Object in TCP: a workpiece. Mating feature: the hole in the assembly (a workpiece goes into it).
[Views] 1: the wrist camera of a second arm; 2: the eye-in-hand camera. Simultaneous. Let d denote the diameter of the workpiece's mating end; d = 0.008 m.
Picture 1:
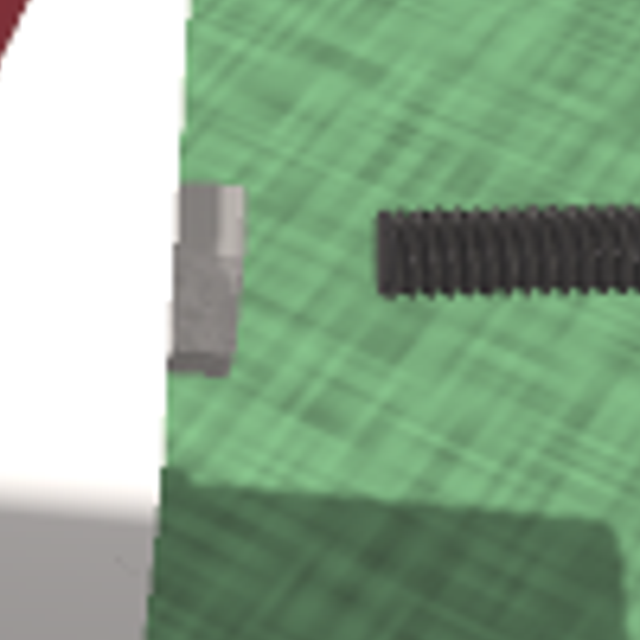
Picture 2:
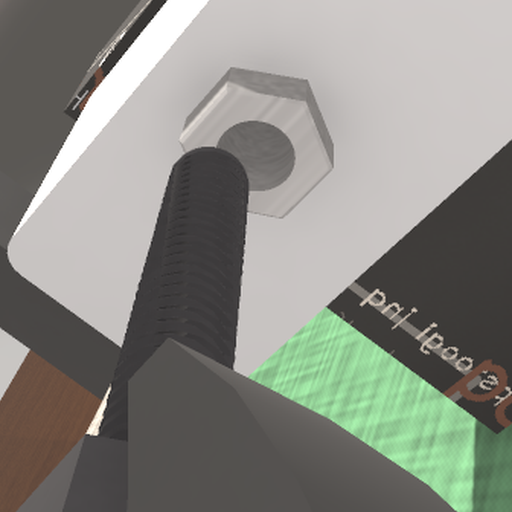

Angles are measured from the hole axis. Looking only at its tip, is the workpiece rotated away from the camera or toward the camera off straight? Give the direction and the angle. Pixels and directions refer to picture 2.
Away from the camera, 7°
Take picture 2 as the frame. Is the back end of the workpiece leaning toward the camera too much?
Yes
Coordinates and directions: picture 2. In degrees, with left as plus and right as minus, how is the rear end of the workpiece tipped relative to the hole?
-2°
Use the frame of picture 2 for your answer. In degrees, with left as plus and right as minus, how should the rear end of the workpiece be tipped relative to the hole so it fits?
+2°
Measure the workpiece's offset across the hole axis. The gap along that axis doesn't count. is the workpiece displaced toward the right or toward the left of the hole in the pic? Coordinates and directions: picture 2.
toward the left
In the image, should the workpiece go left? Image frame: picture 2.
No
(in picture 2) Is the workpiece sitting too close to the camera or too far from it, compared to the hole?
Too close
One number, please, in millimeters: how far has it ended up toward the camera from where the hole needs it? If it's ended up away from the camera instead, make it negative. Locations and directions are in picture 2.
+2.3 mm
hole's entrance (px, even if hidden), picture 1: (238, 282)
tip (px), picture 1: (379, 254)
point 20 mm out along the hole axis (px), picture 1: (476, 302)
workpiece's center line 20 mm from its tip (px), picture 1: (622, 248)
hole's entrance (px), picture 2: (255, 156)
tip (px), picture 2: (209, 181)
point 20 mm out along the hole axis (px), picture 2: (238, 260)
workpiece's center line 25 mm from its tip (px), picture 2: (185, 316)
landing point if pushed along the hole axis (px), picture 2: (221, 130)
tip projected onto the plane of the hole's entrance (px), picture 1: (243, 243)
